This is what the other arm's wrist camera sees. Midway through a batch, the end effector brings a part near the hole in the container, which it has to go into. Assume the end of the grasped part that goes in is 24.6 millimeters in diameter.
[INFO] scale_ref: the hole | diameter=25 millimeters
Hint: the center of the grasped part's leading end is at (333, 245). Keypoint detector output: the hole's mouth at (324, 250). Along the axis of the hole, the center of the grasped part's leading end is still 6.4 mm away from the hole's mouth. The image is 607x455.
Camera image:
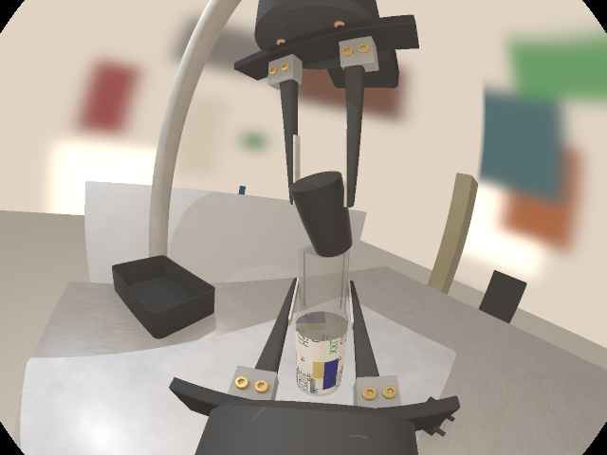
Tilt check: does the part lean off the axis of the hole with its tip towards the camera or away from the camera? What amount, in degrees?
away, 19°
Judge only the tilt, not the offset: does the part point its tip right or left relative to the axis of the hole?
right
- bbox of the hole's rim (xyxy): [303, 245, 344, 256]
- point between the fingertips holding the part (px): (320, 205)
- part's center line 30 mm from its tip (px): (319, 194)
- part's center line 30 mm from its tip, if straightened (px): (334, 189)
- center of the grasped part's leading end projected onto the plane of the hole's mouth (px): (333, 256)
